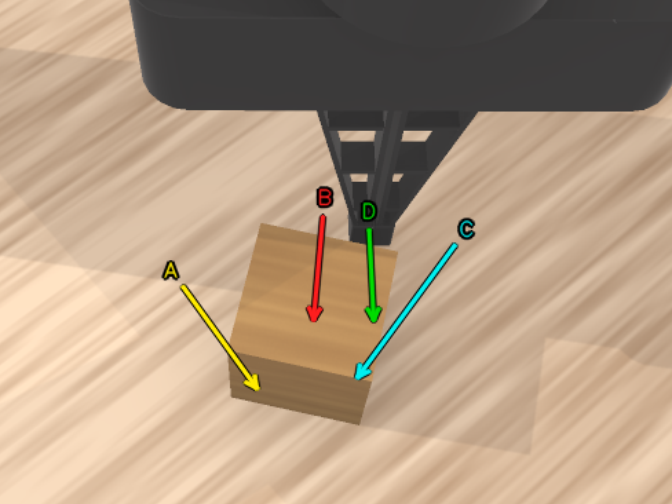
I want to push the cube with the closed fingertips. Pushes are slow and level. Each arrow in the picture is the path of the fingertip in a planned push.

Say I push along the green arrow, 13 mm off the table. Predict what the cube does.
It slides, and turns clockwise by about 20° (seen from above).
